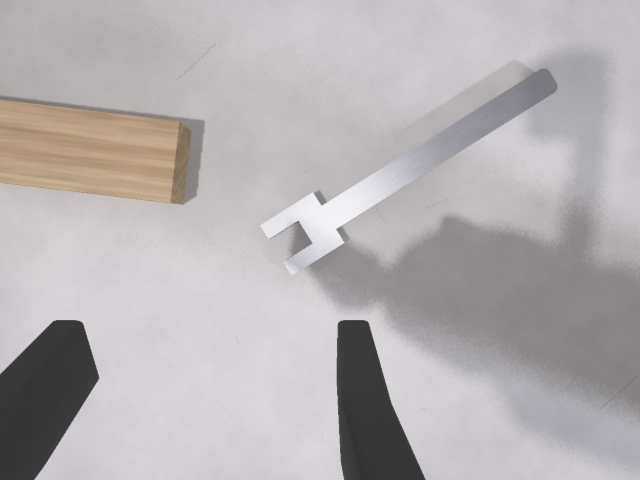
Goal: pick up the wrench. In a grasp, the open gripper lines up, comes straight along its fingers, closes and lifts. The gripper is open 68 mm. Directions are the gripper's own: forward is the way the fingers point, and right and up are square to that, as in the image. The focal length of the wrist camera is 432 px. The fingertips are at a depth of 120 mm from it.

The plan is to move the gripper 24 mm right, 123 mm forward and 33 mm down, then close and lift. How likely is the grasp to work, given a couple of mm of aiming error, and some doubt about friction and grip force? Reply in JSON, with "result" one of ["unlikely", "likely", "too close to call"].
{"result": "unlikely"}

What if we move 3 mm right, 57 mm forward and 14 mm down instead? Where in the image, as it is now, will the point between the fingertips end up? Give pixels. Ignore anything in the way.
(255, 285)

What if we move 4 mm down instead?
(215, 361)
